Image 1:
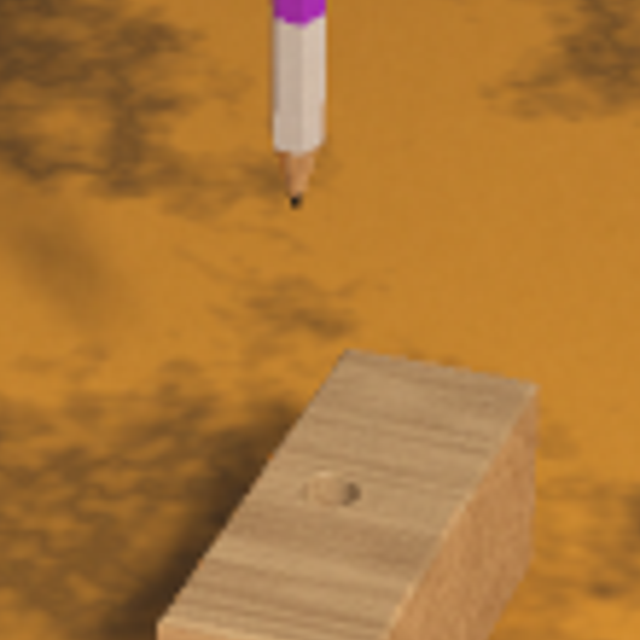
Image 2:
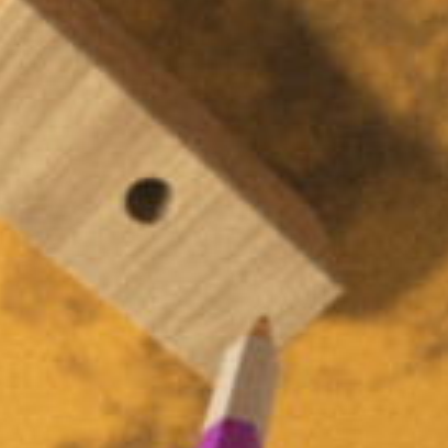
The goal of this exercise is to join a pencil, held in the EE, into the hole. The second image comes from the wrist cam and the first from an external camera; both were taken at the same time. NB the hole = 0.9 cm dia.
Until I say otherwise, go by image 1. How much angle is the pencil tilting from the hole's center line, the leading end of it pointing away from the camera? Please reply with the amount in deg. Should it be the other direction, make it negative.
+16.0
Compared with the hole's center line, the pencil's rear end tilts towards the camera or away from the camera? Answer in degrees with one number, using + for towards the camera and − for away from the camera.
+16.0
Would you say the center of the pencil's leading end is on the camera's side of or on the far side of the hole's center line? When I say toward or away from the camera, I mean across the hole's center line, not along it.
far side
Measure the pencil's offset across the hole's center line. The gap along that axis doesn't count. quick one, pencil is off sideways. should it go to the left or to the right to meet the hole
to the right
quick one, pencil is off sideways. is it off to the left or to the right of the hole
to the left
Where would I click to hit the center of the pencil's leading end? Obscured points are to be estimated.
[295, 208]
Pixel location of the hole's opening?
[329, 491]
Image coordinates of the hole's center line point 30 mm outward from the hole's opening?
[329, 318]
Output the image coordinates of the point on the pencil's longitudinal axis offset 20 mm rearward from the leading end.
[297, 106]
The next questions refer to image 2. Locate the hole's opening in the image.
[150, 201]
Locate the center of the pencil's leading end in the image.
[264, 317]
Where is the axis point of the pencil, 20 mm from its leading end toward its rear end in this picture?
[249, 376]
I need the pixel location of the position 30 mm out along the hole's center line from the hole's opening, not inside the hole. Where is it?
[165, 282]
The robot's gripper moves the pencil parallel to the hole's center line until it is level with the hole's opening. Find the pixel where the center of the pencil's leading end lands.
[229, 203]
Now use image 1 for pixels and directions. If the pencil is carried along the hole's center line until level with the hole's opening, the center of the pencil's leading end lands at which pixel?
[297, 443]
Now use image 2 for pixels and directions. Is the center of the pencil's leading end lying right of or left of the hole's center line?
right
